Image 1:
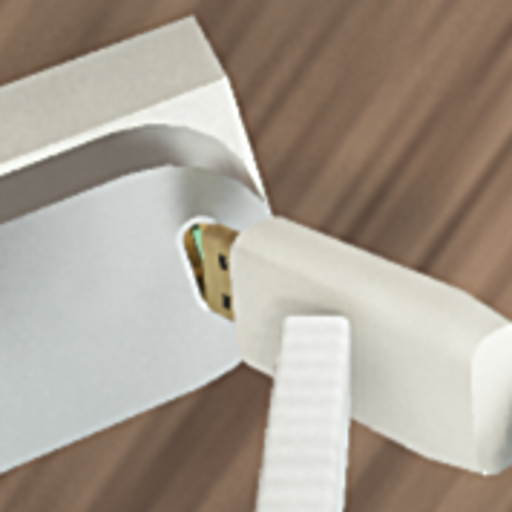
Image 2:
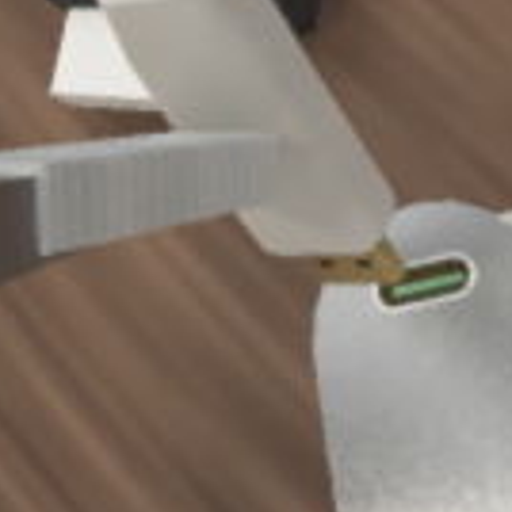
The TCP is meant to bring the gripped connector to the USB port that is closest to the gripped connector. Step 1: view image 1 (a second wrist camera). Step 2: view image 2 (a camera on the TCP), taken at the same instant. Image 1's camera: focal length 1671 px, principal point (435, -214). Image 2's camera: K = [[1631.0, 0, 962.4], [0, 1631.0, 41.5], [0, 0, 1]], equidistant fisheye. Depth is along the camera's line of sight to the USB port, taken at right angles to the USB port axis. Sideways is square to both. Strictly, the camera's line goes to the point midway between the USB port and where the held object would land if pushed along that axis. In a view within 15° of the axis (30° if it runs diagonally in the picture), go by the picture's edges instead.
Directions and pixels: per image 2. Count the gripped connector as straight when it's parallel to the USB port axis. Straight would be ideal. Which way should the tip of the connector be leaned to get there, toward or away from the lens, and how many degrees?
Away from the lens, 15°

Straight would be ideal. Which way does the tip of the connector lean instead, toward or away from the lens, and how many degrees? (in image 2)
Toward the lens, 15°

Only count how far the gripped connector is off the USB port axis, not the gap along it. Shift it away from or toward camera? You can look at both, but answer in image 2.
Toward

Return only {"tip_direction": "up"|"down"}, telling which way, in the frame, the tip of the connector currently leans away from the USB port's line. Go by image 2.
{"tip_direction": "down"}

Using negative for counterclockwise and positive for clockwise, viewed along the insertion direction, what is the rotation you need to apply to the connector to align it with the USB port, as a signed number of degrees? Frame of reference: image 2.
-14°

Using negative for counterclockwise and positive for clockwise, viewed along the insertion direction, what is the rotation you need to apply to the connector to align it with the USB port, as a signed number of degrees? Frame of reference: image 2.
-14°

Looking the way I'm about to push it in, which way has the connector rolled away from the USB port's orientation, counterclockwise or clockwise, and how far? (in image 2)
Clockwise, 14°.

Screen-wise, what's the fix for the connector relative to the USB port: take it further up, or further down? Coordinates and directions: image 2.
Take it further up on the screen.
